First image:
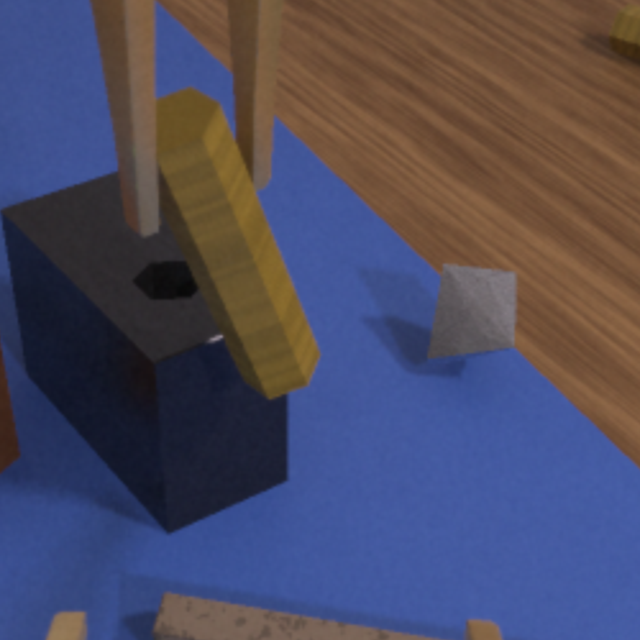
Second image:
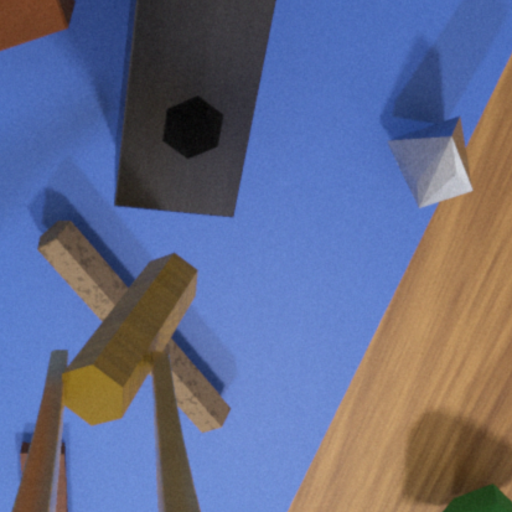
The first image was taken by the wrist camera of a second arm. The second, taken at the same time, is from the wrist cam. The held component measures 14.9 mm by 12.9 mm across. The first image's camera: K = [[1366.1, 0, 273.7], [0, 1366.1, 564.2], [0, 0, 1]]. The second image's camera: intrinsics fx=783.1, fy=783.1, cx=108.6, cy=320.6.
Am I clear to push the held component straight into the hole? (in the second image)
No. Swing the held component's tail end 19° right and 7° away from the camera, pivoting on its tip. Roll it 5° clockwise, as seen from its tail end. Move the held component 1.1 cm right and 3.7 cm towards the camera. Then push it straight in.
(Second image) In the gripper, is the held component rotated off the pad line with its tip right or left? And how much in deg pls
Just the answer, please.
Right, 20°
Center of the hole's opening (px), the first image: (170, 279)
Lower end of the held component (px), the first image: (282, 367)
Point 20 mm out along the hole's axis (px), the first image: (164, 190)
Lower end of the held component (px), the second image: (172, 278)
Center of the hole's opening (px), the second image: (192, 128)
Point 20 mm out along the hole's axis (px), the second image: (200, 157)
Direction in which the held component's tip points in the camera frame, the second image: [0.35, -0.46, 0.82]
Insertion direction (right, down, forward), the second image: [0.01, -0.53, 0.85]
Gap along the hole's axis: 0.2 cm
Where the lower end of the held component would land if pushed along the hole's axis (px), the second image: (172, 274)
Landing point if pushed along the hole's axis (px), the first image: (282, 378)
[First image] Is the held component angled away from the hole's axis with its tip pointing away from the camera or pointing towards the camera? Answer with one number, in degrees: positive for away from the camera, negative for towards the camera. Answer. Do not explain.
10
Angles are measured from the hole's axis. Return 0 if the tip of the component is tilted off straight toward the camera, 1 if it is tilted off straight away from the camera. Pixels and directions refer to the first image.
1
